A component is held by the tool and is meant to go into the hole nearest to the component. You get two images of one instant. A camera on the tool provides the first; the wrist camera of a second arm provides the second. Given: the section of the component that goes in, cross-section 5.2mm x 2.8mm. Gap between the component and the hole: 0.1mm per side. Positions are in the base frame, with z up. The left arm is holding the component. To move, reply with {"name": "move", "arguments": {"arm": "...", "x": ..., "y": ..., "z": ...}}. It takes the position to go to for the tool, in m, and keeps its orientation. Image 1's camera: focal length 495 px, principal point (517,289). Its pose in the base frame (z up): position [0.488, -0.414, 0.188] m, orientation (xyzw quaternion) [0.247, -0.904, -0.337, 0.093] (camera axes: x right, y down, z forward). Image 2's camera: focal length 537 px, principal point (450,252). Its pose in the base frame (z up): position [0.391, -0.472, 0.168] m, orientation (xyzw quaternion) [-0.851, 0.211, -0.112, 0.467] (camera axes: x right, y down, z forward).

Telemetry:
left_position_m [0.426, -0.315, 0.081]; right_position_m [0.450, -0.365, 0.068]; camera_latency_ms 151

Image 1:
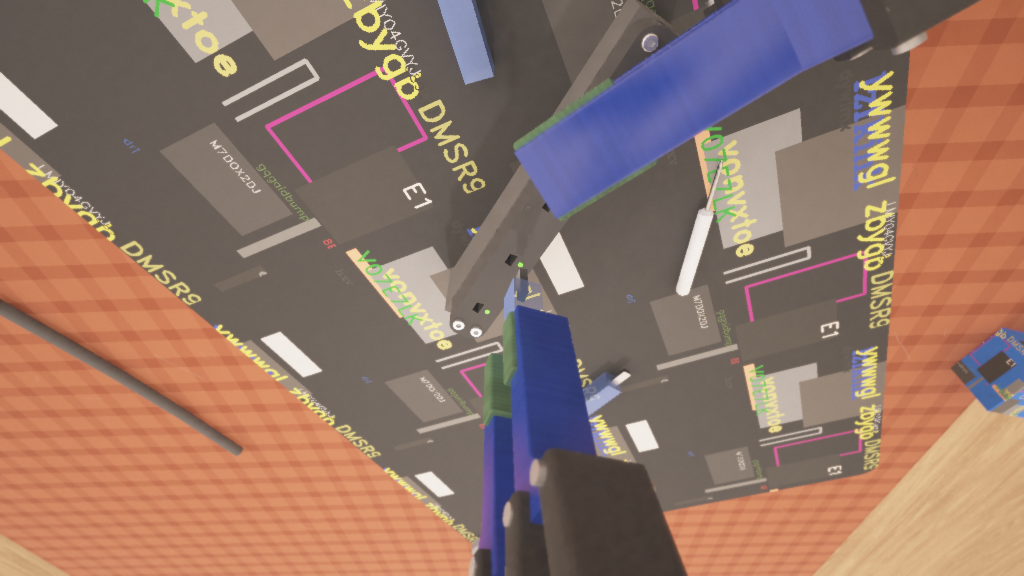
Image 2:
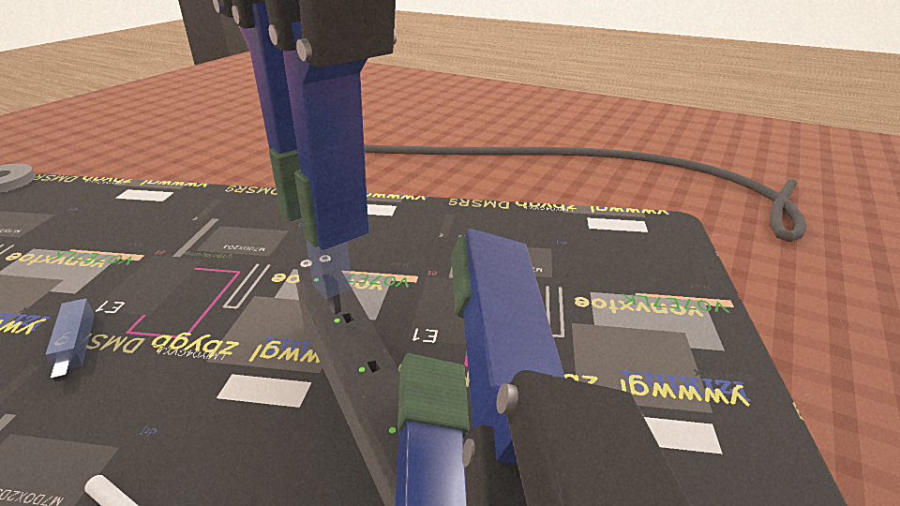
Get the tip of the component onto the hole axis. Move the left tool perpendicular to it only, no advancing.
{"name": "move", "arguments": {"arm": "left", "x": 0.430, "y": -0.315, "z": 0.081}}
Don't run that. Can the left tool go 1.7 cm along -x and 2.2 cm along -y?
{"name": "move", "arguments": {"arm": "left", "x": 0.409, "y": -0.337, "z": 0.081}}
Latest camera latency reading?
151 ms
